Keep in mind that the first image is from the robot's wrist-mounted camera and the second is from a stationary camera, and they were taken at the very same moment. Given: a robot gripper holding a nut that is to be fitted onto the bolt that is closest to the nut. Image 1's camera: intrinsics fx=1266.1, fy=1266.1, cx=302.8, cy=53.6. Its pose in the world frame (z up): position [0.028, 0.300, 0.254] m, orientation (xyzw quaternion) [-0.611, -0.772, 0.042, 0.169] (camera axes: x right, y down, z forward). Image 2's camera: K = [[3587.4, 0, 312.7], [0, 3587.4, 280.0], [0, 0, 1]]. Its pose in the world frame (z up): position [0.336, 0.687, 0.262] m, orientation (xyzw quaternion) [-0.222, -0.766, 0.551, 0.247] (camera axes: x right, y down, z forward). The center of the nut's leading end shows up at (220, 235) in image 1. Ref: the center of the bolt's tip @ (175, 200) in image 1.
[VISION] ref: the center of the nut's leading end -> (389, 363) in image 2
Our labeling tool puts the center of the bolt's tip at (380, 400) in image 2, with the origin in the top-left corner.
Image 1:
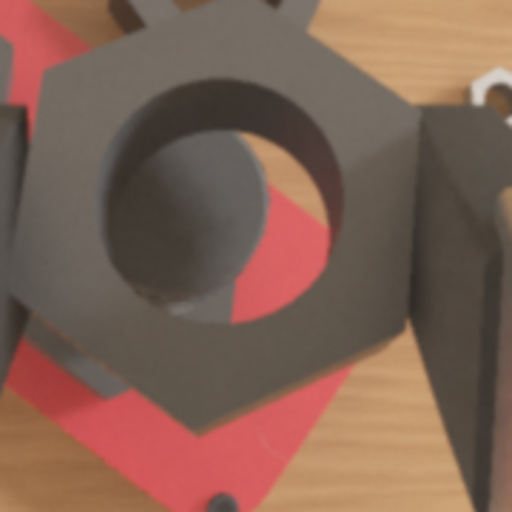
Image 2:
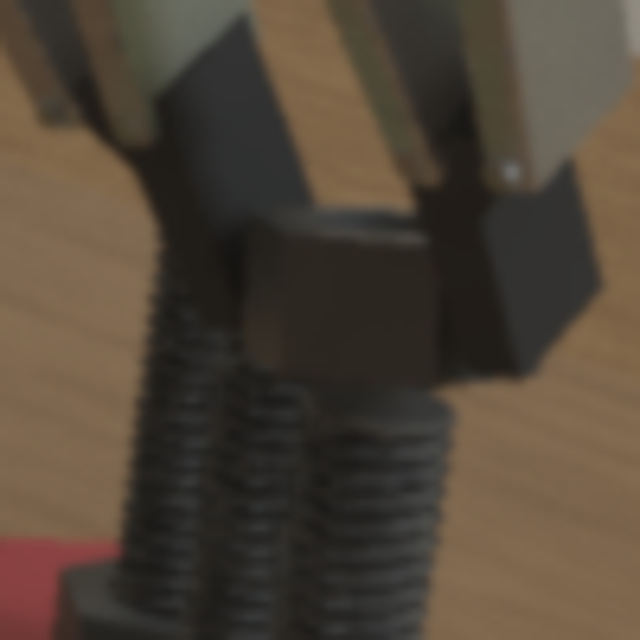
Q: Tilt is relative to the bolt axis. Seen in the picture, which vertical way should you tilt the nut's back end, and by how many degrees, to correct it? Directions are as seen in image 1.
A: Down, 3°

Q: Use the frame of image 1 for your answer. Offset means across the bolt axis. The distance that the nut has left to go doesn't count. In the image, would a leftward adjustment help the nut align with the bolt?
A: Yes

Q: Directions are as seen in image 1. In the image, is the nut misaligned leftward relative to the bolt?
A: No

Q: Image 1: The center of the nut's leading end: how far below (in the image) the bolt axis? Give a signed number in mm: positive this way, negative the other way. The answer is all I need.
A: 5

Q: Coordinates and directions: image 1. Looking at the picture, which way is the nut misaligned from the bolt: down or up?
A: Down

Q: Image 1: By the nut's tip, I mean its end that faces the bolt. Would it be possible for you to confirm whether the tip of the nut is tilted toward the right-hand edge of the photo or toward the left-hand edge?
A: It is tilted toward the right-hand edge.
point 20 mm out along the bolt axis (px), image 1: (197, 169)
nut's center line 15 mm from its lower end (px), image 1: (220, 208)
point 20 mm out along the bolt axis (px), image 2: (399, 270)
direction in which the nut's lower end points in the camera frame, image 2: [-0.05, 0.99, 0.14]
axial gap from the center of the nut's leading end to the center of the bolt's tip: 8 mm
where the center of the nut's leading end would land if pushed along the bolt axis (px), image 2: (381, 414)
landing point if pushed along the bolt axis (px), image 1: (210, 244)
